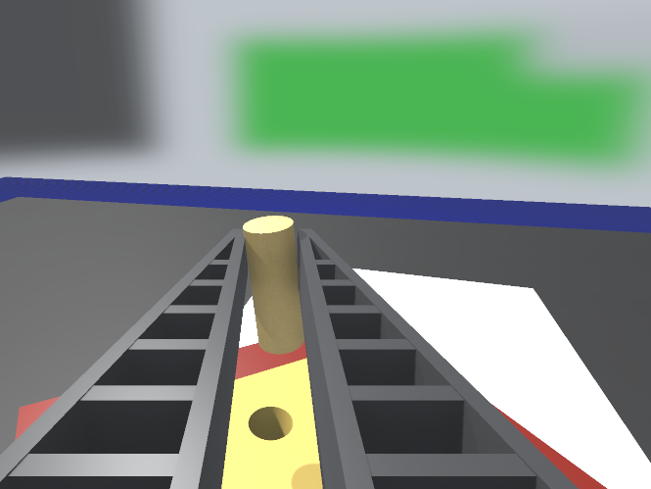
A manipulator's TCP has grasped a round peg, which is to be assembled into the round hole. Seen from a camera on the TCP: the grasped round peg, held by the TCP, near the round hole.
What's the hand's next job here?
Swing the round peg's top 6° to the right, pivoting on its tip. Move the round peg 4 mm to the left. Then slide it straight in.
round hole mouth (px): [270, 422]
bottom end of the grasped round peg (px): [281, 339]
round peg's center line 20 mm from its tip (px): [275, 288]
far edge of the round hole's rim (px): [270, 406]
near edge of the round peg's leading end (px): [281, 353]
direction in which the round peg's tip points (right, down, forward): [0.11, 0.94, 0.32]

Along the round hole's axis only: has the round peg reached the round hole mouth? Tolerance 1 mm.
no
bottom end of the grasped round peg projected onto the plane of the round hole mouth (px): [280, 423]
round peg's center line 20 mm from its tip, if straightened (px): [281, 287]
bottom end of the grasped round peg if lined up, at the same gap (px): [270, 338]
